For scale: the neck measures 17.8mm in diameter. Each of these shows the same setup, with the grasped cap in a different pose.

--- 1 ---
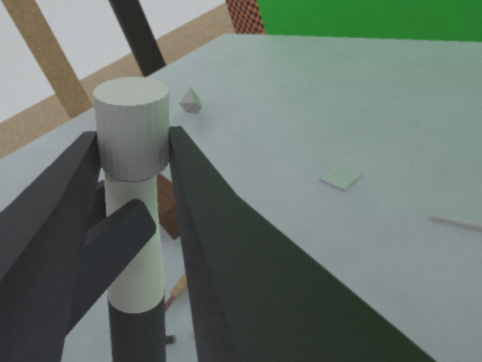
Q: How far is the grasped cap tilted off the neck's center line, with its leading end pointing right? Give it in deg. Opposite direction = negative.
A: 0
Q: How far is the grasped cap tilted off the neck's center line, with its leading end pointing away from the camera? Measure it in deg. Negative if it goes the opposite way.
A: 11
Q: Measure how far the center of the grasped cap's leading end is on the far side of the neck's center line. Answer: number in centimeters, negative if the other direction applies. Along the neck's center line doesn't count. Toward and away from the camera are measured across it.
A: 0.02
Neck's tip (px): [130, 171]

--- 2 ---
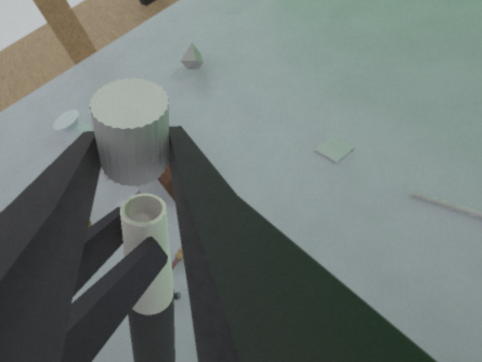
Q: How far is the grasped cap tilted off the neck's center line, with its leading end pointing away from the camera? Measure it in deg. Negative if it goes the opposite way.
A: 15
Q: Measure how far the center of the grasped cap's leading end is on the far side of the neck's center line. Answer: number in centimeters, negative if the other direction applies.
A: -0.20
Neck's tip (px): [143, 208]
